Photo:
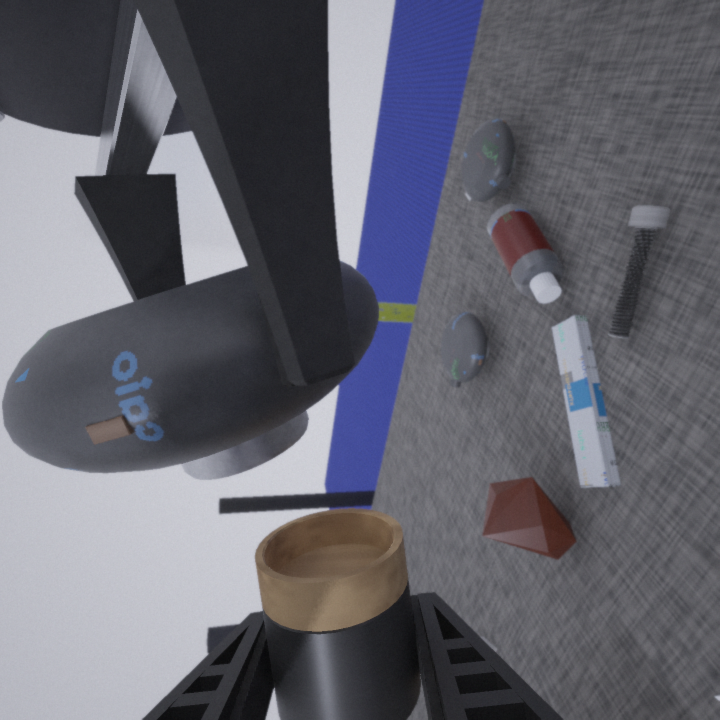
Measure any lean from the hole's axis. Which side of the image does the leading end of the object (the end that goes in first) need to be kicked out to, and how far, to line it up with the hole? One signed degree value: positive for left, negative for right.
12.0°
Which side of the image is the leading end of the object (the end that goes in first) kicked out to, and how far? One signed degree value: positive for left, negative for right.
-12.0°
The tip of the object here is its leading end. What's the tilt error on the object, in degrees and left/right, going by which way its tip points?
12.0° right
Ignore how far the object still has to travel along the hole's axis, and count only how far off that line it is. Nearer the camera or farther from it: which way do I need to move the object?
Farther from it.
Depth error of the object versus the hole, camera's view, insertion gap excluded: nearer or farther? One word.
nearer
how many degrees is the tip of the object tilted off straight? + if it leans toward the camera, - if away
-7.8°
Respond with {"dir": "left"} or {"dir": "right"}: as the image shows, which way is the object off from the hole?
{"dir": "left"}
